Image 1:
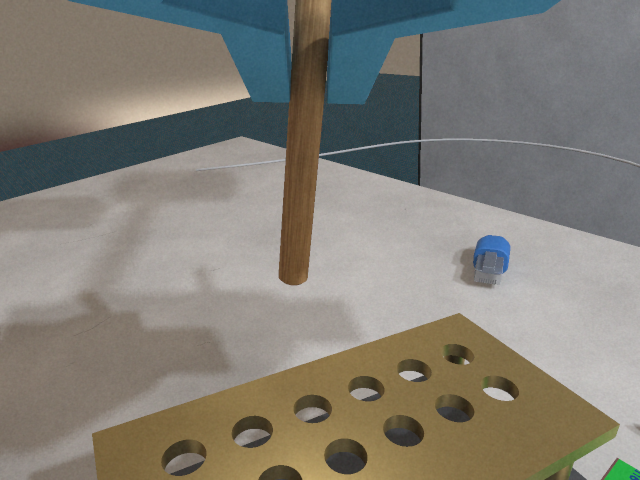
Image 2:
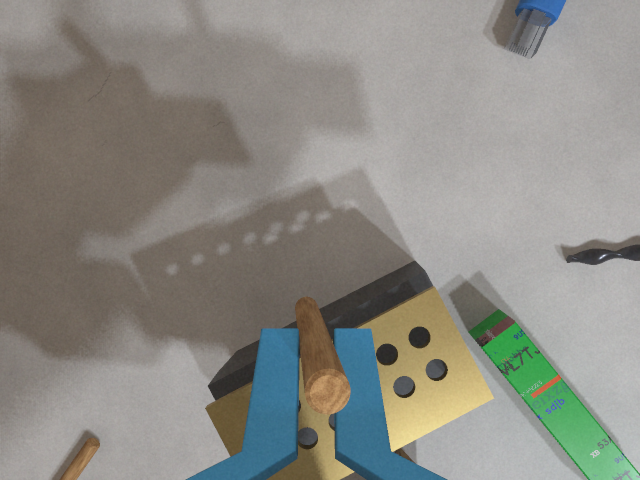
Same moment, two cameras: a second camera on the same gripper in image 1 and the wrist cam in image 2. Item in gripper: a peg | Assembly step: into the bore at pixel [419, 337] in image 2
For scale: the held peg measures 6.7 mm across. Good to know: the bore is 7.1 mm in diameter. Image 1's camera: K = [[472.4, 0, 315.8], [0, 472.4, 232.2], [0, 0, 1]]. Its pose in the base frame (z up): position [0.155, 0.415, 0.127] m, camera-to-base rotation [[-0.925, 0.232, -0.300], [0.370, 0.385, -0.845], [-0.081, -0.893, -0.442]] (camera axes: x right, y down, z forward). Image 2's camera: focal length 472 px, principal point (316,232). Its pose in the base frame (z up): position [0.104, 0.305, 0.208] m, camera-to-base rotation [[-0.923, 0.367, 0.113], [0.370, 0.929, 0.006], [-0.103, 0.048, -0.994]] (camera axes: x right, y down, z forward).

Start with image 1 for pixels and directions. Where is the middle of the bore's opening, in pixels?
(457,353)
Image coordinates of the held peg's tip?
(292,279)
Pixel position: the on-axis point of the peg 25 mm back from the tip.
(300,174)
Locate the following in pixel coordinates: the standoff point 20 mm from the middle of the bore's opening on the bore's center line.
(470,272)
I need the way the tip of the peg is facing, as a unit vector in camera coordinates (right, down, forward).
[-0.09, 0.91, 0.41]
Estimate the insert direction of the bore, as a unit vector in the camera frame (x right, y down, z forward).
[-0.02, 0.92, 0.40]
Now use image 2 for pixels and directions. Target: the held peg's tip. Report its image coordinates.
(306,307)
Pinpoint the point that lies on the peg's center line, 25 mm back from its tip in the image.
(310,325)
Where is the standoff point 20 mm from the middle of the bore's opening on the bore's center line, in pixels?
(434,353)
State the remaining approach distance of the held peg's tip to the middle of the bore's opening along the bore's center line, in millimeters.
11.4 mm
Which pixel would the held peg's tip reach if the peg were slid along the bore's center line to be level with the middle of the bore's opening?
(307,302)
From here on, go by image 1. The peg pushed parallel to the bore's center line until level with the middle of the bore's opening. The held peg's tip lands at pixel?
(293,321)
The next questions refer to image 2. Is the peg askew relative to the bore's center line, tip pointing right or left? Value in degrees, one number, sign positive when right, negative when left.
-4
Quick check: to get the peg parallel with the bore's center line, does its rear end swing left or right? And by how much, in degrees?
4° left
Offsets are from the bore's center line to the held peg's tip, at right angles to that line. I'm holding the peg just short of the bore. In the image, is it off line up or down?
up
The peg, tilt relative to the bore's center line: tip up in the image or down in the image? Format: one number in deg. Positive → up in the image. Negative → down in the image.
1
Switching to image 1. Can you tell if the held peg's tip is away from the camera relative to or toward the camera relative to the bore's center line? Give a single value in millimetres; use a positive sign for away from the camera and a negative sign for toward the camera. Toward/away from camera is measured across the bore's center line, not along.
5.8
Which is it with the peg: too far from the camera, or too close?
Too far from the camera, 5.8 mm.
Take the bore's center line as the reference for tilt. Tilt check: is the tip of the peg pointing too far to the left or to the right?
left
